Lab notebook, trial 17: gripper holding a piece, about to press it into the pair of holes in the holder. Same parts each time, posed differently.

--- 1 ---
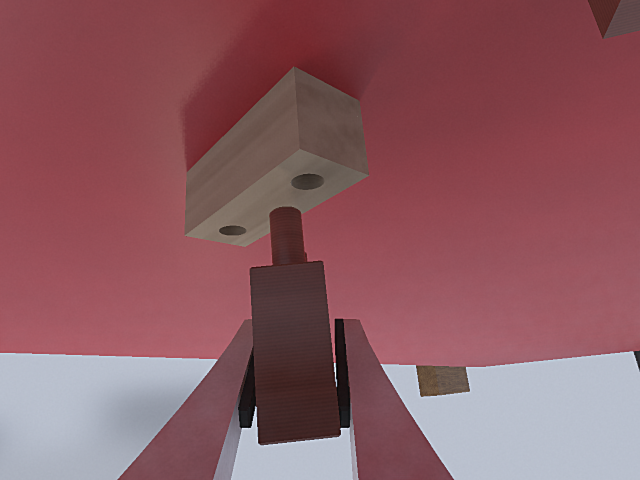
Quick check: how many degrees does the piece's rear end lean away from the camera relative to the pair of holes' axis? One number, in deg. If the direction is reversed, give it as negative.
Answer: 3
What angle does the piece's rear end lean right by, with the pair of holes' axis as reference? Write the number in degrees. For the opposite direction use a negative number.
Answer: 1
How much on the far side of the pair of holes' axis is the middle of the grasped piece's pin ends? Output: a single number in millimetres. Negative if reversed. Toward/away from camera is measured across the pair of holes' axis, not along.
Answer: 4.6
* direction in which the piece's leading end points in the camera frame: [-0.10, -0.95, 0.30]

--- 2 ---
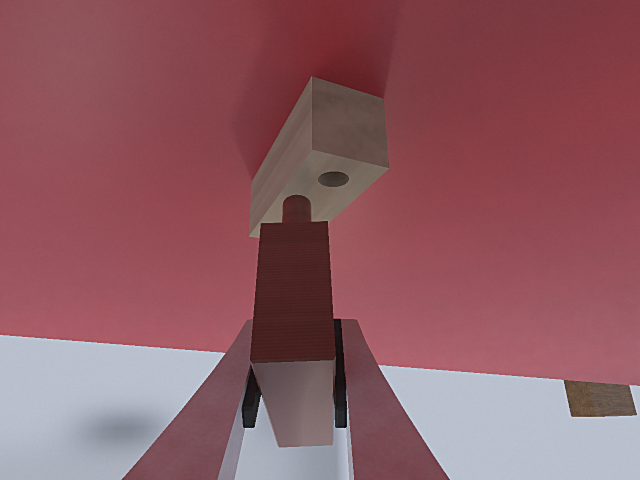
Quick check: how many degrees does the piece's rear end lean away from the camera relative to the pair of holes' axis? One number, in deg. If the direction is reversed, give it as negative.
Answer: -18
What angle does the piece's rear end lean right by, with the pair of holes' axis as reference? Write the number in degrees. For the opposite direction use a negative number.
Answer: 1
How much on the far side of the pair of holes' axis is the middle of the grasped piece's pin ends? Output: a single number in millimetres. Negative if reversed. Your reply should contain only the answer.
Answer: 4.8
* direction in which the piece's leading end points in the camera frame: [-0.04, -0.76, 0.65]

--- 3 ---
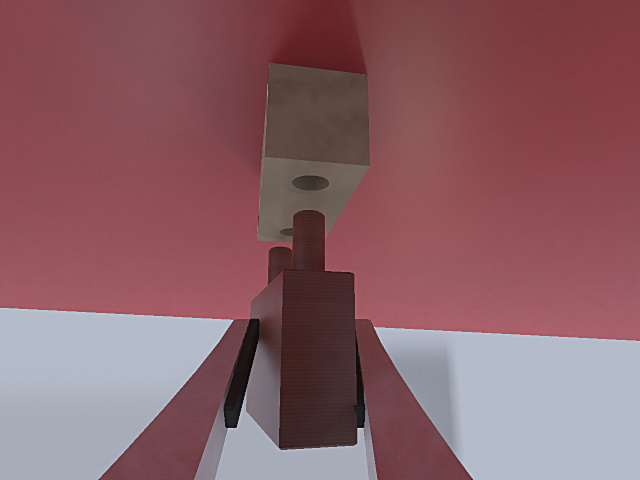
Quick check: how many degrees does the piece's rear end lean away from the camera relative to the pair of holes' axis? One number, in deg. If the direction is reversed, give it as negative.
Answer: 2
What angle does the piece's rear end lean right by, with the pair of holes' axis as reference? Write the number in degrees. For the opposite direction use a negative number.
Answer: 0
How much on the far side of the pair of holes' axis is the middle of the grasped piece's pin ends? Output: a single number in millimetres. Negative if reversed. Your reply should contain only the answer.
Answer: 7.7
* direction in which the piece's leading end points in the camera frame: [0.00, -0.97, 0.26]

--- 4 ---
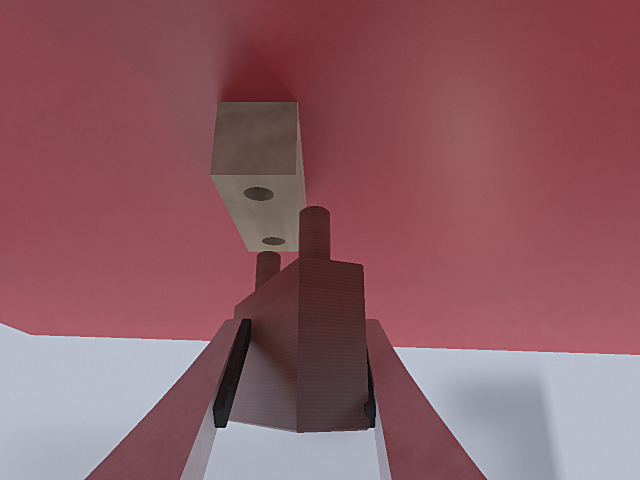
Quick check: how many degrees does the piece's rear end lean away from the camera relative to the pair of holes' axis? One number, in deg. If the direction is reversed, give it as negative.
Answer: 0
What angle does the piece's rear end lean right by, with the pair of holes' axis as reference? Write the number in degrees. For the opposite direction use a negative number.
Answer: 0
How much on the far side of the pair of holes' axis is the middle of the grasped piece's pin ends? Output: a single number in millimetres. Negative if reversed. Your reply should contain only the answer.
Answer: -8.4
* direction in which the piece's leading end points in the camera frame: [0.00, -0.94, 0.35]

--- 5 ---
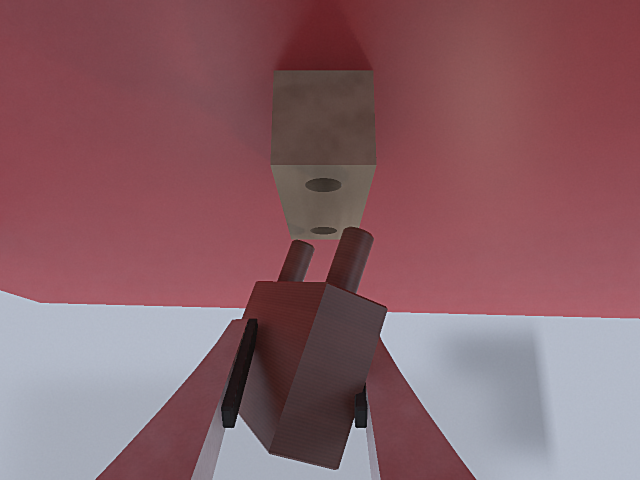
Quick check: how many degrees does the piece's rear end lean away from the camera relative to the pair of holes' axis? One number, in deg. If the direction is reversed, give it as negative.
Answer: 1
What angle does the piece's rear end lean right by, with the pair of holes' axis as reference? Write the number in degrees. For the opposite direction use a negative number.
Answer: -19
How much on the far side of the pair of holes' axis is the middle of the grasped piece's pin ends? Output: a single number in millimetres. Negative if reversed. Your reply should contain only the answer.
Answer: 6.1
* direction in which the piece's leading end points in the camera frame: [0.33, -0.92, 0.23]

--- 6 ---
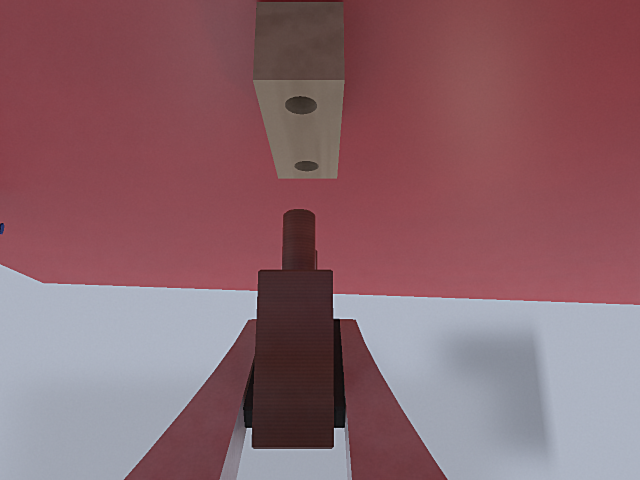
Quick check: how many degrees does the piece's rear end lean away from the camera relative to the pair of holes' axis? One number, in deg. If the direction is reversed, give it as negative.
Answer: 0
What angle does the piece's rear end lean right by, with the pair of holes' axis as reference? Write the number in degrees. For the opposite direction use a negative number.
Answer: 0
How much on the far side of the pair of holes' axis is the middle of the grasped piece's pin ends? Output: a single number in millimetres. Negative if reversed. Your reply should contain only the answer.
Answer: 0.0
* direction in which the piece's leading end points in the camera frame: [0.00, -0.97, 0.26]
